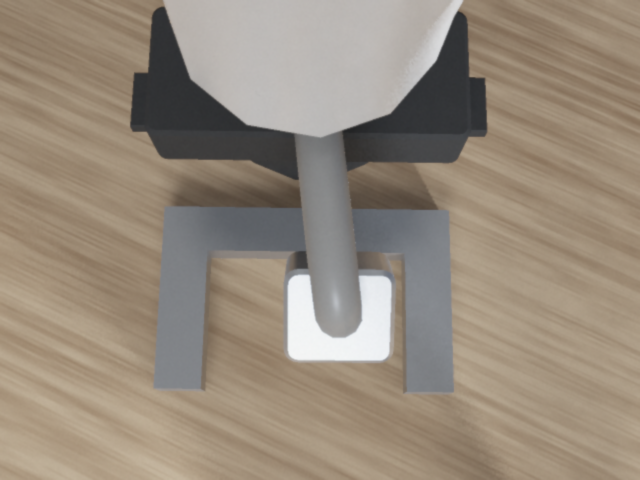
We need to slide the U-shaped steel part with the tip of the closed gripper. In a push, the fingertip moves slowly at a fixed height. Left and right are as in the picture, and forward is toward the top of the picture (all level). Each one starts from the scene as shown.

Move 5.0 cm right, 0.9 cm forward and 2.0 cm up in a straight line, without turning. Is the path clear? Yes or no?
Yes

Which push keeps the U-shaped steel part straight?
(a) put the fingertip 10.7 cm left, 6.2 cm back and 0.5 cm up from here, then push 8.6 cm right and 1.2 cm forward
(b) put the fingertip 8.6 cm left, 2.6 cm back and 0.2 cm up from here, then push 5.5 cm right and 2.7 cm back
(a)

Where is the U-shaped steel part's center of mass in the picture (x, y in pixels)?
[305, 276]

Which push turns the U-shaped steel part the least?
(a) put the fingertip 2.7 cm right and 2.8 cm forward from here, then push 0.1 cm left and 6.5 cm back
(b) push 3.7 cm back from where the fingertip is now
(b)

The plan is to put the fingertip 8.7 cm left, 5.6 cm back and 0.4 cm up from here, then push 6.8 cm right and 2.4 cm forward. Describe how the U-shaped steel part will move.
It slides, and turns clockwise by about 10° (seen from above).

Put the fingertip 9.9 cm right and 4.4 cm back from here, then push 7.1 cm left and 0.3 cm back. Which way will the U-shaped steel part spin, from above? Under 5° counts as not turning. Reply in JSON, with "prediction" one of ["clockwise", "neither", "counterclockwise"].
{"prediction": "neither"}
